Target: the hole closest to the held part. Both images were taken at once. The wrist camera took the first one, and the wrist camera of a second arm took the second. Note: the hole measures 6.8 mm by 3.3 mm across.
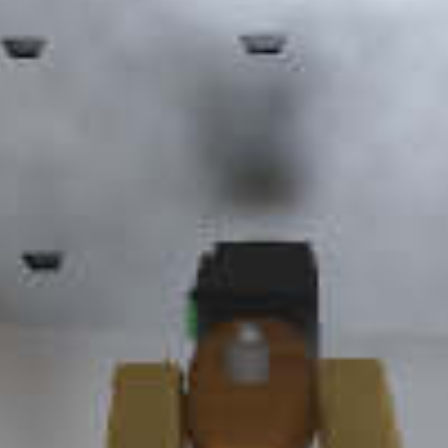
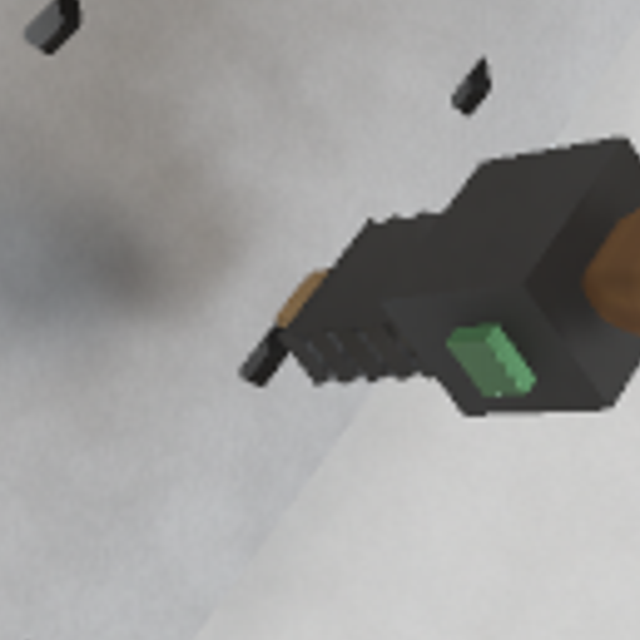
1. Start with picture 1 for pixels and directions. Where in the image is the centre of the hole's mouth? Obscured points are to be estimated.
(273, 264)
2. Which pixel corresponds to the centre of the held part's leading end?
(264, 247)
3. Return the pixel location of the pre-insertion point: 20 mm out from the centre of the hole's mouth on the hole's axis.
(270, 333)
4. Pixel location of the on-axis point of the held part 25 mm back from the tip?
(258, 311)
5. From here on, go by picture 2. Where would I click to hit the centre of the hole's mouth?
(267, 358)
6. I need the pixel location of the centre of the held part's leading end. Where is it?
(298, 306)
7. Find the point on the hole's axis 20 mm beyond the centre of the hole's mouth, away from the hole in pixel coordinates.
(453, 373)
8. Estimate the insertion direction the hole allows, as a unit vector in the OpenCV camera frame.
[-0.63, 0.01, 0.77]
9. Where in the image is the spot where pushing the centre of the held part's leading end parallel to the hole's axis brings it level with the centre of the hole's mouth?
(222, 302)
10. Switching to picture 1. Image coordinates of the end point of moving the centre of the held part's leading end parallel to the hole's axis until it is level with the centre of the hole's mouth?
(266, 221)
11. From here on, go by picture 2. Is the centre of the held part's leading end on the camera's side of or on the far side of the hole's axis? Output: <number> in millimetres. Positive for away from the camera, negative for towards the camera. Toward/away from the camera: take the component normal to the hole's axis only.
-5.7
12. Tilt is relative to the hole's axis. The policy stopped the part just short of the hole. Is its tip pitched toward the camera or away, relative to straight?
Its tip is pitched away from the camera.
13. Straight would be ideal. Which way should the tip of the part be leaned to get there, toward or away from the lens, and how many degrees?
Toward the lens, 5.8°
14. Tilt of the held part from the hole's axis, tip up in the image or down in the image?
Down
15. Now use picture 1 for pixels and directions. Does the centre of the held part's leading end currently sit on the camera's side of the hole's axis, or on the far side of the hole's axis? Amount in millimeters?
7.0 mm to the camera's side
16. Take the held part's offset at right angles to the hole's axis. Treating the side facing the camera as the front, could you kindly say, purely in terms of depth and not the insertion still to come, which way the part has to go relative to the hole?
Toward the back
